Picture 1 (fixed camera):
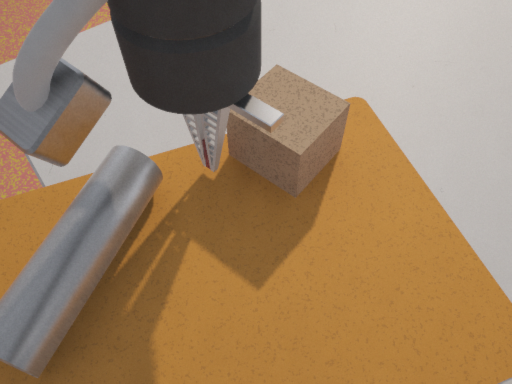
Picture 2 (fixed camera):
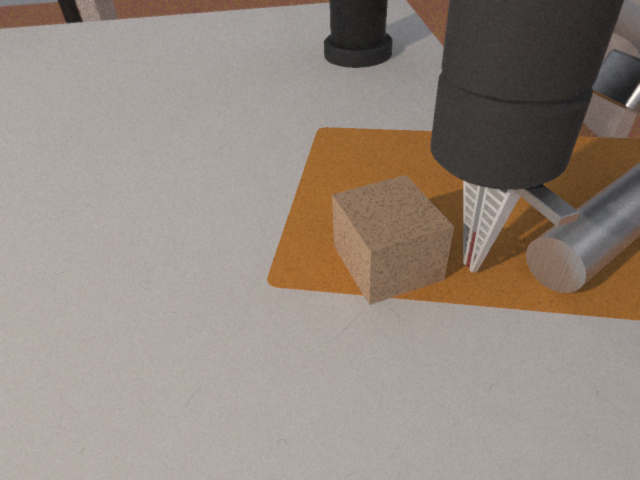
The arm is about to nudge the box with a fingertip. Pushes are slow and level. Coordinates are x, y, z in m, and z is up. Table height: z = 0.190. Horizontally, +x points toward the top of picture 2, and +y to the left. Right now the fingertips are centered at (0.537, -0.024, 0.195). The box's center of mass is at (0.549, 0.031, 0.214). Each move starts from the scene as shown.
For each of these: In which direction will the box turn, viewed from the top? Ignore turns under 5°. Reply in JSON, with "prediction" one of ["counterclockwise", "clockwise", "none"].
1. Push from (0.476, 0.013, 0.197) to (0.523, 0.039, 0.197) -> {"prediction": "clockwise"}
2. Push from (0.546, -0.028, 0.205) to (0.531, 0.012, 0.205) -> {"prediction": "clockwise"}
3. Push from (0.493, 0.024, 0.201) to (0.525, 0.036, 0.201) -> {"prediction": "clockwise"}
